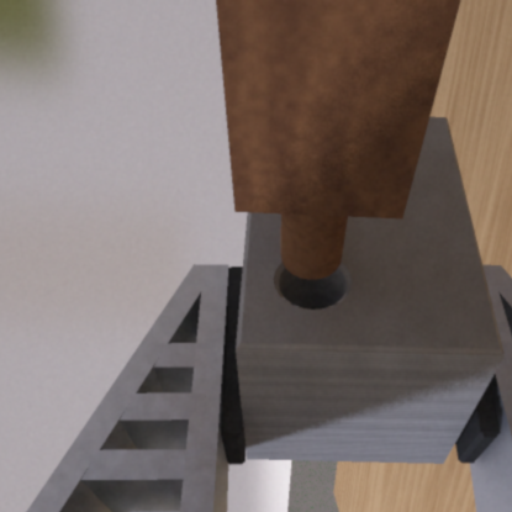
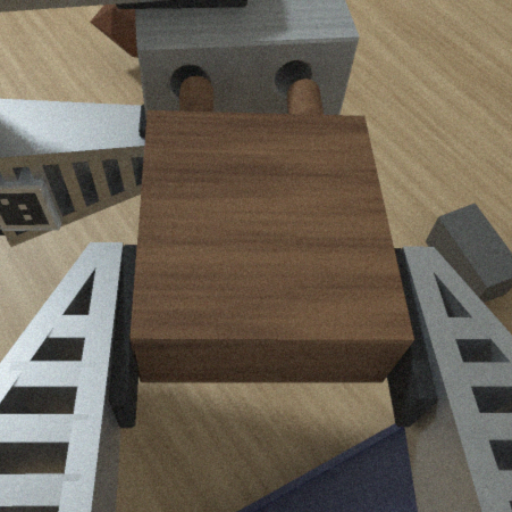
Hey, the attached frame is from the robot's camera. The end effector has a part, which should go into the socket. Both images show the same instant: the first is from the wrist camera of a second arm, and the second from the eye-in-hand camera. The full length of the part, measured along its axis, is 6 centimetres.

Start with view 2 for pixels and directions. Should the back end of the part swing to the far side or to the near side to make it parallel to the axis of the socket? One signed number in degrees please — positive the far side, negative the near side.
+1

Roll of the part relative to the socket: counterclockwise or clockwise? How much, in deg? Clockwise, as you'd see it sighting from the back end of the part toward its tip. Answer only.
Clockwise, 1°

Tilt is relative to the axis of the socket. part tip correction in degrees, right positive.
-5

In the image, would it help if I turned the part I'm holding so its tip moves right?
No

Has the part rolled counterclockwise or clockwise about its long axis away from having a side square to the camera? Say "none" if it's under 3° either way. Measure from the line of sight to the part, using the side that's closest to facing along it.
Clockwise

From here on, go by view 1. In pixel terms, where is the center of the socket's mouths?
(312, 216)

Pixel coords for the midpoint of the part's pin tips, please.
(312, 189)

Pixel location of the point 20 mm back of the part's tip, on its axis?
(325, 17)

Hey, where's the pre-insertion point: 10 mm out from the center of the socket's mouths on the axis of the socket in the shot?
(317, 142)

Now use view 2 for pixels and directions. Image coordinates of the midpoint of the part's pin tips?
(250, 91)

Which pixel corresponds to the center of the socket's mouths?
(242, 82)

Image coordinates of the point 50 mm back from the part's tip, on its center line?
(264, 303)

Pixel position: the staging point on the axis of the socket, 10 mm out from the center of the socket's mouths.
(248, 115)

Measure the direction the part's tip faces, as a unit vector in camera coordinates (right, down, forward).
[-0.02, -0.88, 0.48]

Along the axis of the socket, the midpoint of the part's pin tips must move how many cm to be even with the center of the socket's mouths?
0.29 cm

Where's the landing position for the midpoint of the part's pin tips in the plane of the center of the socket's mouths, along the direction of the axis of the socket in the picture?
(248, 81)

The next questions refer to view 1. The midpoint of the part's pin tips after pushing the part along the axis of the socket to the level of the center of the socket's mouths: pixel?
(311, 209)
